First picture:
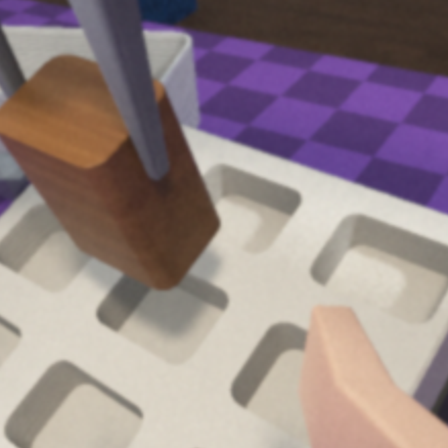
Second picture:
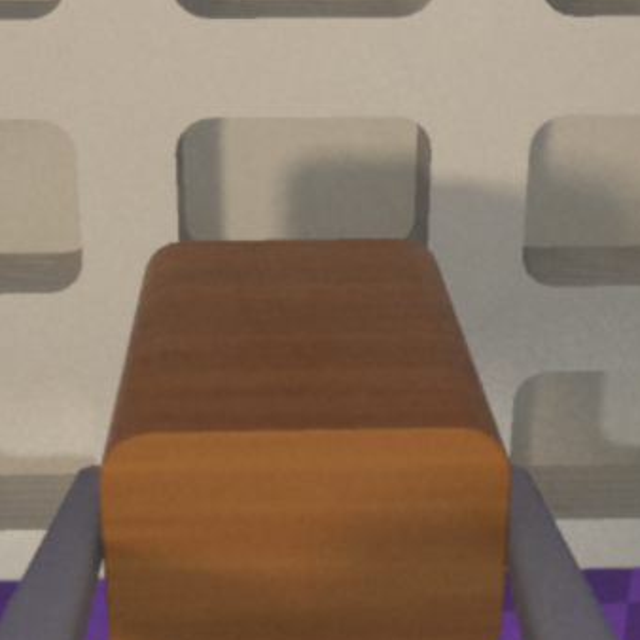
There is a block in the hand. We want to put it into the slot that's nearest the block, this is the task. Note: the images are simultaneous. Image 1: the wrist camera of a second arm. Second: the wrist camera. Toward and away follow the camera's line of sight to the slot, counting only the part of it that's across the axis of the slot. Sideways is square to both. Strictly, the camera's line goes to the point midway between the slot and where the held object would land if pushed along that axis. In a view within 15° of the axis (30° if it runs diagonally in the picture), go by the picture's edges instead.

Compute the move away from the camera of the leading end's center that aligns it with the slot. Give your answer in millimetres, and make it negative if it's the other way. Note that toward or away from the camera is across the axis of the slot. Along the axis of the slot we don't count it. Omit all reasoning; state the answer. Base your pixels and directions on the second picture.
-8.5

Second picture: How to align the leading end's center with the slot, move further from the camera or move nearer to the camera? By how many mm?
nearer, 8.5 mm

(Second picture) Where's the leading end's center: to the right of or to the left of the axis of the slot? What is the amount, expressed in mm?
left, 4.0 mm

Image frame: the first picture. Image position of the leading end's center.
x=147, y=232

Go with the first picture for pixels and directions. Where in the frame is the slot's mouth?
x=160, y=306

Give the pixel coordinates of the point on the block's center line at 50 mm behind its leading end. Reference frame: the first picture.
x=90, y=133

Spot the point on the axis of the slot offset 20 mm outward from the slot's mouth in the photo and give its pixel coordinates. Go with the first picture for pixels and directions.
x=143, y=278

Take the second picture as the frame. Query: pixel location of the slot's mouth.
x=303, y=205

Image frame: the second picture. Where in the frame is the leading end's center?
x=292, y=336

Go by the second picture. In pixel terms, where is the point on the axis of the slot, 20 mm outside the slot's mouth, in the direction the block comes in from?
x=307, y=242

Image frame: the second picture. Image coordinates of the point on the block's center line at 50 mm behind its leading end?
x=302, y=504

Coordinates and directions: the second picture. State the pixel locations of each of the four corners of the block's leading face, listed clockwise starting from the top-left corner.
x=142, y=240, x=440, y=236, x=432, y=425, x=151, y=430

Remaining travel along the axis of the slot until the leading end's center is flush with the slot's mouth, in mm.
39.7 mm

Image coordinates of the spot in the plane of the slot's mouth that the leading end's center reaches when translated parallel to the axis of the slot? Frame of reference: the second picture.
x=286, y=248

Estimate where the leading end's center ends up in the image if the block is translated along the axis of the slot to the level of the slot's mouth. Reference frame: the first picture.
x=180, y=292

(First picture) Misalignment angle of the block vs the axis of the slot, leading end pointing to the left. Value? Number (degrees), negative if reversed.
0

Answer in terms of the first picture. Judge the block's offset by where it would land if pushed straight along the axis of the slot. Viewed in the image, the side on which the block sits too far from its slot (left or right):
Right

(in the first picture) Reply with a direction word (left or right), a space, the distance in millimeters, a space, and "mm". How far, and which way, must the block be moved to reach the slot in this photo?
left 9.4 mm
